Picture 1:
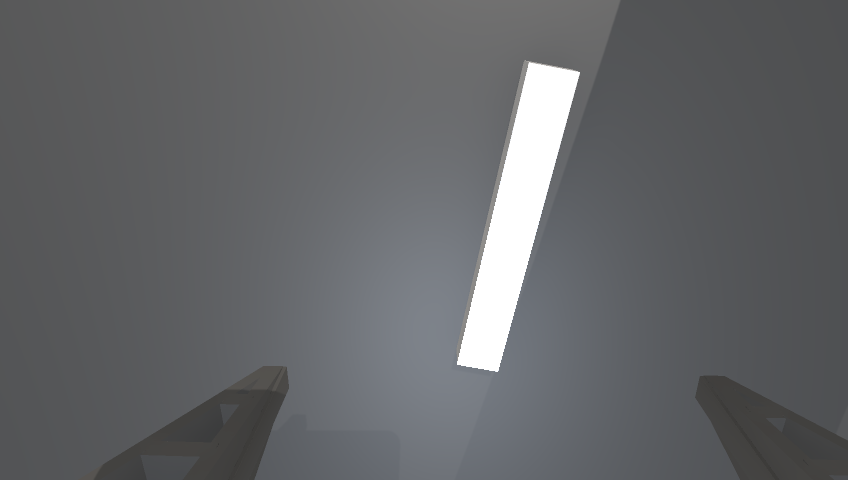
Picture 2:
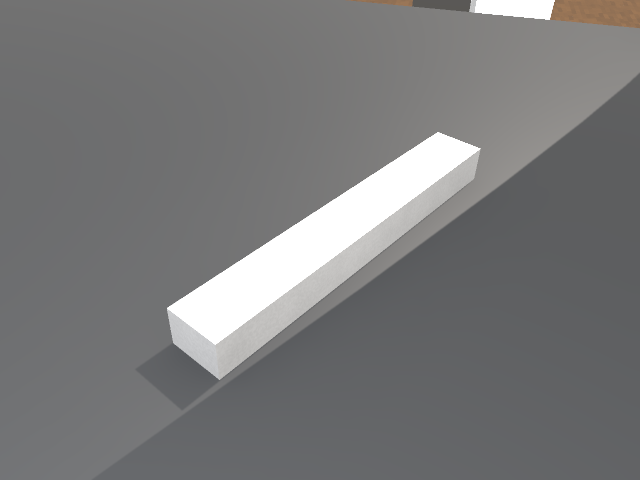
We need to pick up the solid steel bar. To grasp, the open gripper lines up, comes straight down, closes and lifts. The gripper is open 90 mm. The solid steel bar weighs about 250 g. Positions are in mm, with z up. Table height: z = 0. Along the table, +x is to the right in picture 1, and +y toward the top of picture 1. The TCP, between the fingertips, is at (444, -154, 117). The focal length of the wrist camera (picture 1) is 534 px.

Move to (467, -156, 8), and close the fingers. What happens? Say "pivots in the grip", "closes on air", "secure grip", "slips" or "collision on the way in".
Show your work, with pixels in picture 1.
Open fingertips: (416, 221) and (637, 223)
Their height above the table: 8 mm
Way in: clear.
The fingers overlap it by 6 mm from their tips.
Width at the pads: 20 mm
Once gripped, the pads press on it about 10° from head-on.
Weight: about 250 g
Center of mass: (509, 228), 3 mm horizontally from the middle of where it's gripped
The pads can hold that.
Answer: secure grip

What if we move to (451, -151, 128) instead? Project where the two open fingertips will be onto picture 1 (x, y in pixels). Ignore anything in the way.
(306, 399) and (763, 410)

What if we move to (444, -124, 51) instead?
(336, 173) and (624, 175)
